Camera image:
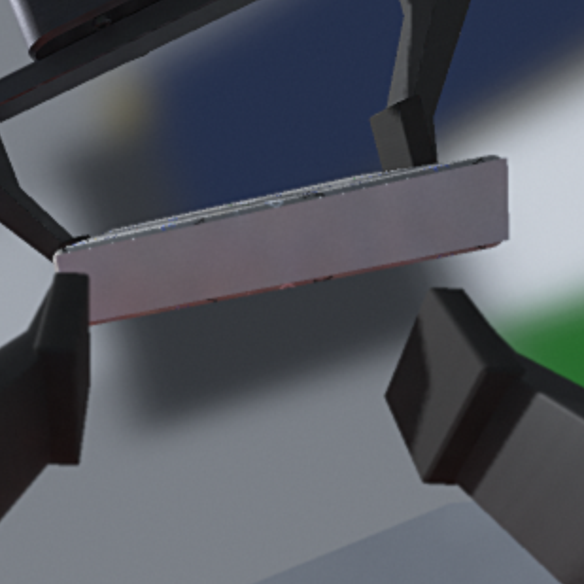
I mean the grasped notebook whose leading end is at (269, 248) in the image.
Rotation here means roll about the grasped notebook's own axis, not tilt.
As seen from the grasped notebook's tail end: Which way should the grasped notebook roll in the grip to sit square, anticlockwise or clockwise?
Clockwise
